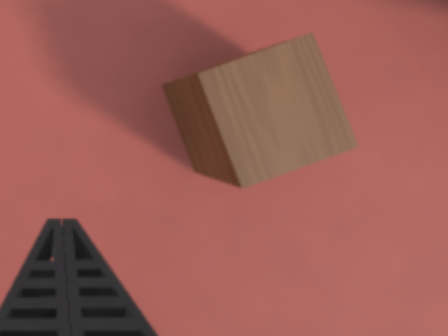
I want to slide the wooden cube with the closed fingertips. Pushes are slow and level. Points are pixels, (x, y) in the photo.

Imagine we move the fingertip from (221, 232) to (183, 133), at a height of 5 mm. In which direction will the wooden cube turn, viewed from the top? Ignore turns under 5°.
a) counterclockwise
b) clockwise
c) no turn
b
